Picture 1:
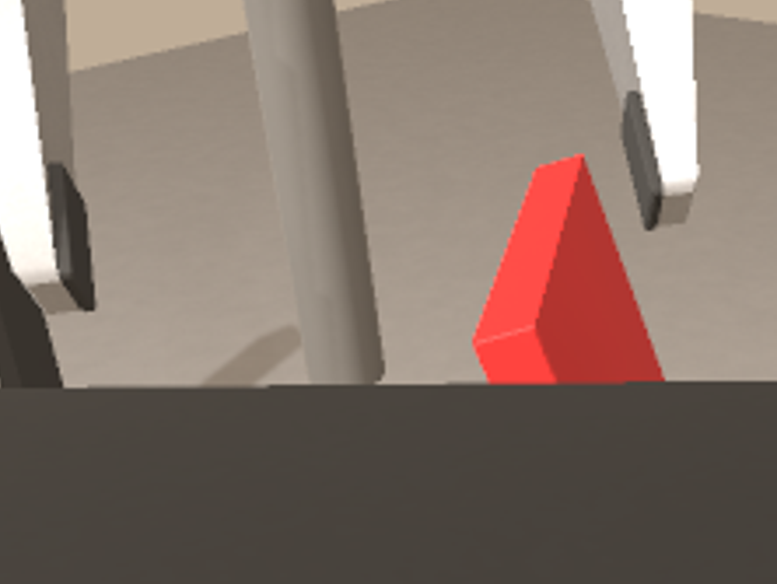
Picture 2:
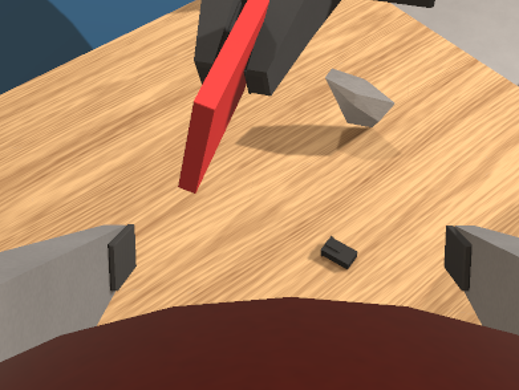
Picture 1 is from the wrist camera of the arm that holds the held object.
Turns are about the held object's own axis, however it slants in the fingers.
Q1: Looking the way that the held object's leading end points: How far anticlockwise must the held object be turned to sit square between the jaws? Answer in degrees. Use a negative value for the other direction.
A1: -17
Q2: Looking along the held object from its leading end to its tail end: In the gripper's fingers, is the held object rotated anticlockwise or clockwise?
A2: Clockwise
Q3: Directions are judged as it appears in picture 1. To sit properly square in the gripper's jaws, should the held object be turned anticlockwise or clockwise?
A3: Clockwise
